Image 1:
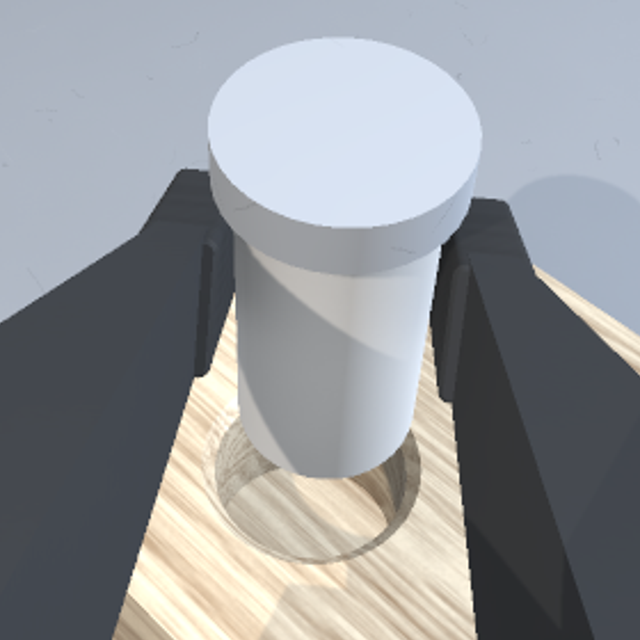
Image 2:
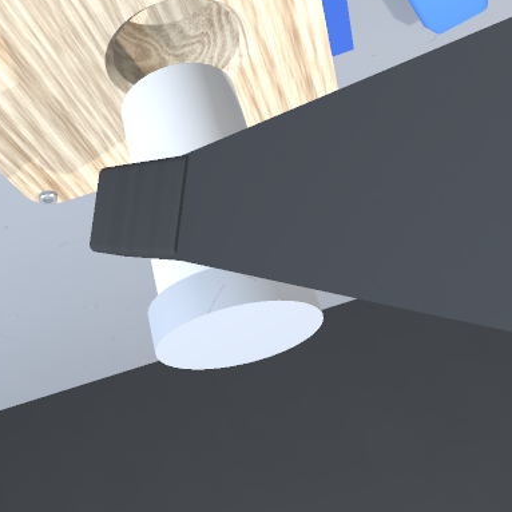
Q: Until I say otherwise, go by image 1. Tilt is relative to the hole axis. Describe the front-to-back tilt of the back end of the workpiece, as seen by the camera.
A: Leaning toward the camera
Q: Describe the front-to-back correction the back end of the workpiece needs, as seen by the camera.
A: Leaning away from the camera
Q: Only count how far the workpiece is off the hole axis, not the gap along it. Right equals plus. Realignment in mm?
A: -1 mm
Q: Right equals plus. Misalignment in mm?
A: 1 mm
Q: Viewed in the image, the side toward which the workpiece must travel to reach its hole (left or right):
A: Left
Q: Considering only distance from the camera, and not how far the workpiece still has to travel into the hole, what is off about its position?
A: It is too far from the camera
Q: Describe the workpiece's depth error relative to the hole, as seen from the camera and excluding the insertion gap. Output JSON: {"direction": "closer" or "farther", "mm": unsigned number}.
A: {"direction": "farther", "mm": 2}
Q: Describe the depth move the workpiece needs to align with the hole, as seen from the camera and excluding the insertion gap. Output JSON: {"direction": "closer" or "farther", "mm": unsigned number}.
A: {"direction": "closer", "mm": 2}
